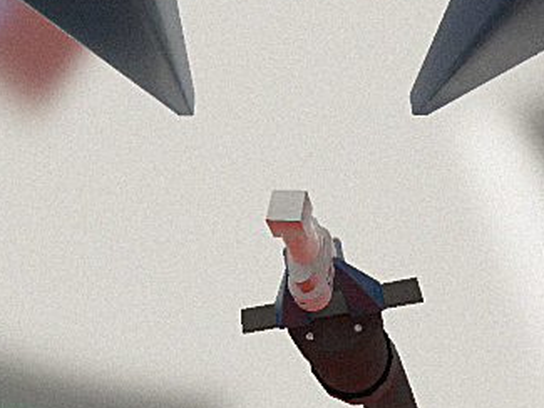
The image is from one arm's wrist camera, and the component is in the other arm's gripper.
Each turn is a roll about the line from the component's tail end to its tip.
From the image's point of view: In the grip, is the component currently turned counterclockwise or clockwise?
clockwise

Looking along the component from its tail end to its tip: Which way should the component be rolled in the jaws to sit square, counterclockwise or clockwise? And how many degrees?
clockwise, 16°

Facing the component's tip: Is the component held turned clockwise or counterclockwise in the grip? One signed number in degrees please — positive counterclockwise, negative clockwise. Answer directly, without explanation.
-16
